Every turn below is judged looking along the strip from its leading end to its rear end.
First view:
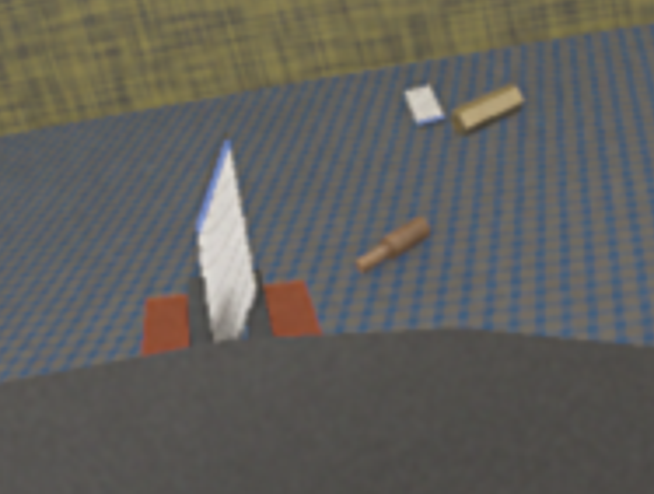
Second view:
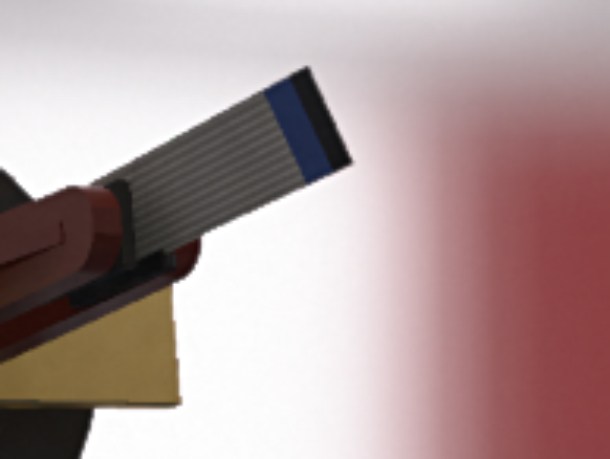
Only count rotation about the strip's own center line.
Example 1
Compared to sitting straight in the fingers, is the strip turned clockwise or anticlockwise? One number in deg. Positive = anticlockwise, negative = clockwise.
24
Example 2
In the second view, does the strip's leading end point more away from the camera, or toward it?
toward
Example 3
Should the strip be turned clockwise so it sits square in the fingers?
yes
